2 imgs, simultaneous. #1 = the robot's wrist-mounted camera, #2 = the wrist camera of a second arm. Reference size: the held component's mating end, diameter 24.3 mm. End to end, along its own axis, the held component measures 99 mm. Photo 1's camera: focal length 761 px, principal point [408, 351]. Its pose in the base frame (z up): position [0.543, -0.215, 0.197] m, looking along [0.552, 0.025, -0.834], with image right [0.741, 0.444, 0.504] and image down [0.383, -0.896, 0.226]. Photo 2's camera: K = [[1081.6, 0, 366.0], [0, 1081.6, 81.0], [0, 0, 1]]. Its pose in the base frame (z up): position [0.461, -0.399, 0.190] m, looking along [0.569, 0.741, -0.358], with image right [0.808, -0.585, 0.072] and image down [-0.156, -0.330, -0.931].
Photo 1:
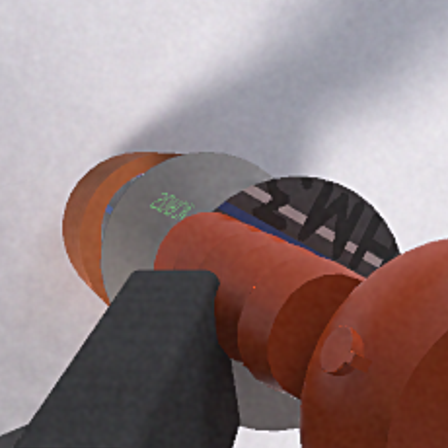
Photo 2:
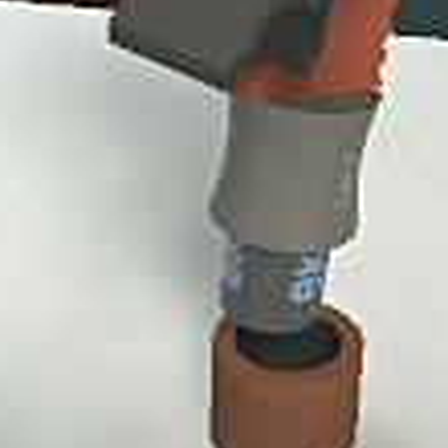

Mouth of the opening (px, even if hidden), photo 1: [176, 244]
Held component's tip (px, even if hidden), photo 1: [165, 233]
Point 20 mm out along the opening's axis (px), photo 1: [202, 256]
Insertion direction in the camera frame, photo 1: [-0.50, -0.23, 0.83]
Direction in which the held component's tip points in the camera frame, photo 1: [-0.55, -0.30, 0.78]
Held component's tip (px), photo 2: [269, 305]
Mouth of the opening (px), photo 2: [288, 339]
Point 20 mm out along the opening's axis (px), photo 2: [292, 267]
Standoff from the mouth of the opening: 10.7 mm
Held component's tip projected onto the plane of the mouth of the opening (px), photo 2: [267, 343]
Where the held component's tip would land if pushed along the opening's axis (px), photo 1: [153, 228]

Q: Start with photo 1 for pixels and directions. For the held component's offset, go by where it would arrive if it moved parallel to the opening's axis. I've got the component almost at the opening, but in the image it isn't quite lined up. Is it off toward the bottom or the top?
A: top

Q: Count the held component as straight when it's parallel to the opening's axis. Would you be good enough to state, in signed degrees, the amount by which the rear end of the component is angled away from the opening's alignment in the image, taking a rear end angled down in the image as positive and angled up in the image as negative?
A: +5°

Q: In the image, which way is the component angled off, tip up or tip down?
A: Tip up

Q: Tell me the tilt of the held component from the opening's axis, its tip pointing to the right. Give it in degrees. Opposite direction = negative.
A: -3

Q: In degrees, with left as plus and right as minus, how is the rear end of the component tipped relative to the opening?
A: -3°

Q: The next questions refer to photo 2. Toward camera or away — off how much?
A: 2.2 mm toward the camera.
